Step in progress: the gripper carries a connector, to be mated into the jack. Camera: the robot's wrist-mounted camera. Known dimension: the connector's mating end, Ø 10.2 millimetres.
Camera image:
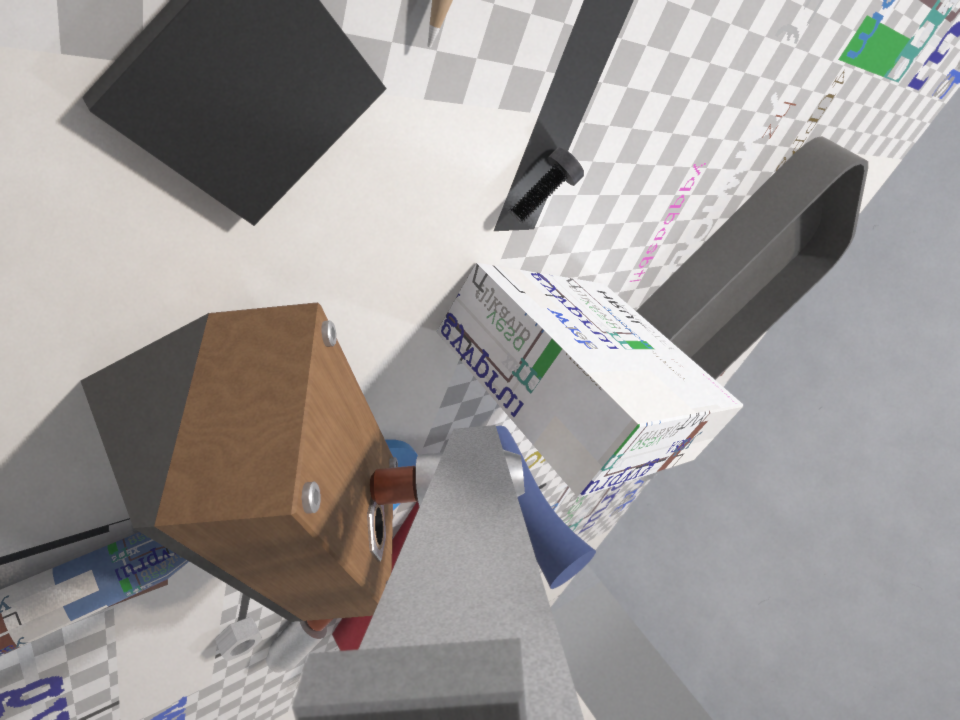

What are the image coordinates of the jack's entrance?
(379, 525)
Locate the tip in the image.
(372, 487)
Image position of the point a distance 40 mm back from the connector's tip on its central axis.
(511, 474)
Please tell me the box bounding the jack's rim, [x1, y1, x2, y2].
[374, 507, 383, 545]
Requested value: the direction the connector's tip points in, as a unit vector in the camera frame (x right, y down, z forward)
[-0.99, 0.10, 0.05]
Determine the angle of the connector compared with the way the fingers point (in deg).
89.4 degrees
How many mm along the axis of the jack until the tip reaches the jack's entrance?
0.2 mm
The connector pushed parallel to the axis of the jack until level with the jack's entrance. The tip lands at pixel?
(372, 487)
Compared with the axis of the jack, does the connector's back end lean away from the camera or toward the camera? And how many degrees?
Toward, 0.6 degrees
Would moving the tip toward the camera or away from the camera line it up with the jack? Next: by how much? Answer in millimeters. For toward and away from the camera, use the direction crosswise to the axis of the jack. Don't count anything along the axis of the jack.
Away, 6.6 mm
